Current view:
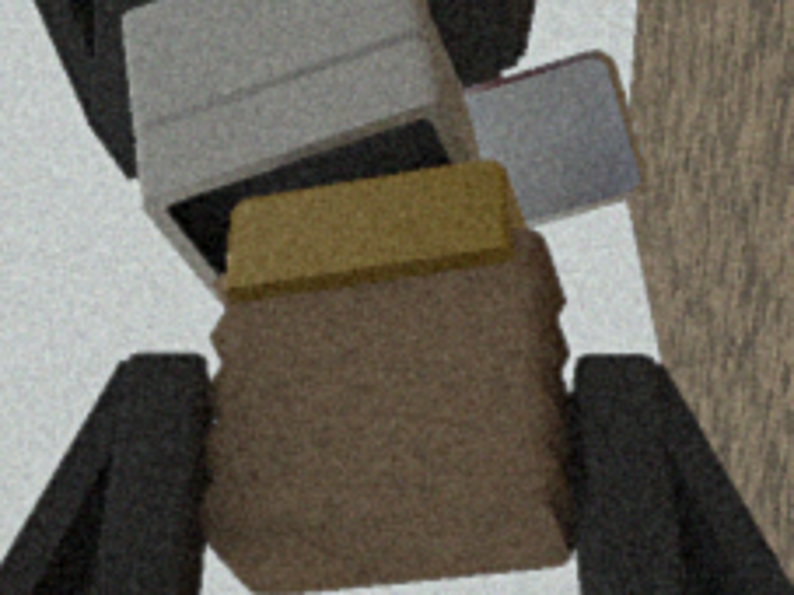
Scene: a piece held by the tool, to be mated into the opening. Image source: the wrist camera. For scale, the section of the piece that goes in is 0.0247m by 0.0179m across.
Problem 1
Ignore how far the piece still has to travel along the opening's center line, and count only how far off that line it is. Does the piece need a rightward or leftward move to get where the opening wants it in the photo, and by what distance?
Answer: Leftward, 5.4 mm

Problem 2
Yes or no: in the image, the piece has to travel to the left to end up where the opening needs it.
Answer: Yes

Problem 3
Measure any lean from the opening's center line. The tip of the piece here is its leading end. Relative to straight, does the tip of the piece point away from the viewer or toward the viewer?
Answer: away

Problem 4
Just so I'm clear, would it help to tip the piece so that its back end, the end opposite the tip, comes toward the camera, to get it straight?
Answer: No

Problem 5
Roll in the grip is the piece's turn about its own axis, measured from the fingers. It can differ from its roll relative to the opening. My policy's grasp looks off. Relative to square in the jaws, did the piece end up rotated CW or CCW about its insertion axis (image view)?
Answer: CCW

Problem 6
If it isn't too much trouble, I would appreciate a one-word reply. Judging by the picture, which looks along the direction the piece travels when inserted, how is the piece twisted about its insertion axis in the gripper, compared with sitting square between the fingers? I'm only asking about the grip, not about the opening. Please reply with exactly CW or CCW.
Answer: CCW

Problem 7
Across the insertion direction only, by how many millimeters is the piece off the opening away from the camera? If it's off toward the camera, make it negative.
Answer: -1.9 mm

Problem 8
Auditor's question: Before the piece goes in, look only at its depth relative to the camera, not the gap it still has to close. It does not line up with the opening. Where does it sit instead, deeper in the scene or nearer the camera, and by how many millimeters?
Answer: Nearer the camera, 1.9 mm

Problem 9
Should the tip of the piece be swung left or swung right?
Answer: It should be swung left.
